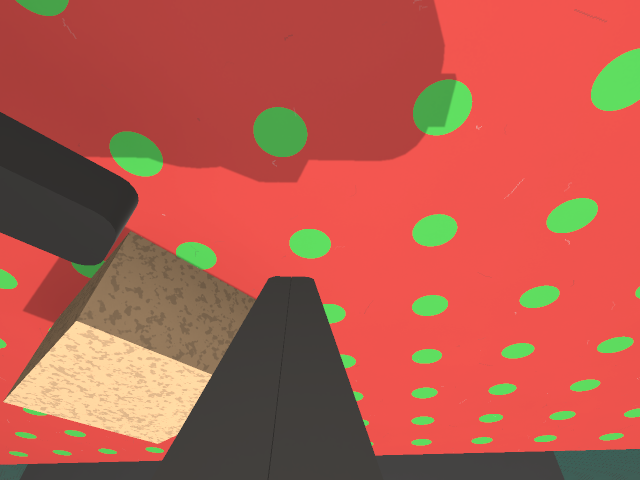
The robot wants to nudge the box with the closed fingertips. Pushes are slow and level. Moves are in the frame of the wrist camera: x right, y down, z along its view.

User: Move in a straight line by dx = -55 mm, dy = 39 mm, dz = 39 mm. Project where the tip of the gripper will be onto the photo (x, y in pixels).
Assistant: (164, 365)

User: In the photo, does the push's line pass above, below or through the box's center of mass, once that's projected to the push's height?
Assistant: Through it

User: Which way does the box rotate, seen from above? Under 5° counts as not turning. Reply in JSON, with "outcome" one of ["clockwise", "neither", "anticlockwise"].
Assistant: {"outcome": "neither"}

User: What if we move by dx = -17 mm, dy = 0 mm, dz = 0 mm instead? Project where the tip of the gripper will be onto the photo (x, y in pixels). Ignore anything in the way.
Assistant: (235, 281)

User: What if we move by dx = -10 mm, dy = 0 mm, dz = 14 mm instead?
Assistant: (264, 277)
